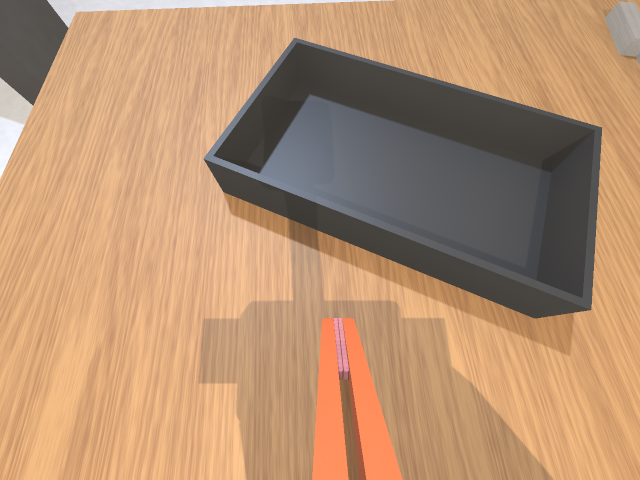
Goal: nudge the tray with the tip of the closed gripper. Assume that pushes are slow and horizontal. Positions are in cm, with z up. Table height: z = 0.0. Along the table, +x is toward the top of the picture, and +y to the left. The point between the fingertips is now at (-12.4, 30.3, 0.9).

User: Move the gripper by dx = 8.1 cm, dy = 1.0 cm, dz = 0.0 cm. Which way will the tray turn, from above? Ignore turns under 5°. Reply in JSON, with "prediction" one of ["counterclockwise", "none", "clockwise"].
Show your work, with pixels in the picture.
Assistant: The push goes from (337, 321) to (319, 191).
In the picture, it goes mostly up.
The center of mass is at (397, 168).
The push's line passes left of the center of mass.
Pushing up, left of the center of mass, turns it clockwise.
Answer: {"prediction": "clockwise"}

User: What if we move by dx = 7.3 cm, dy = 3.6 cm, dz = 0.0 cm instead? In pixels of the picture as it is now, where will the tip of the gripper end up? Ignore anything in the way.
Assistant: (278, 202)

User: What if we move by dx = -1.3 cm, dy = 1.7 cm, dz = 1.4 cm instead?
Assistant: (304, 346)

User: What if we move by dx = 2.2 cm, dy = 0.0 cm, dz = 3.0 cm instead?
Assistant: (340, 264)

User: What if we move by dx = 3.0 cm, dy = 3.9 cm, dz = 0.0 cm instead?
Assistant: (269, 266)

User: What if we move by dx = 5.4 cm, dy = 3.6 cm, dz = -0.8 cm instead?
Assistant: (277, 234)
